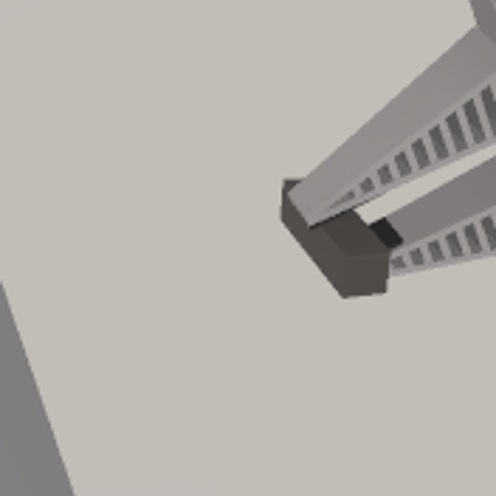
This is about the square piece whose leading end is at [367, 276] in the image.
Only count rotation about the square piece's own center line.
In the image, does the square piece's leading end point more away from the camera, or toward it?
toward
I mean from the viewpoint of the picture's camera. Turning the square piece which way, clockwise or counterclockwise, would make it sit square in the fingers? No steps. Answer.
counterclockwise
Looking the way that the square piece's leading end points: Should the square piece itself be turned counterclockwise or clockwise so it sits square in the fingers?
clockwise
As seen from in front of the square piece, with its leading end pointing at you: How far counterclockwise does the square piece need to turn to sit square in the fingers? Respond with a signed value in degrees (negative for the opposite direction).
25
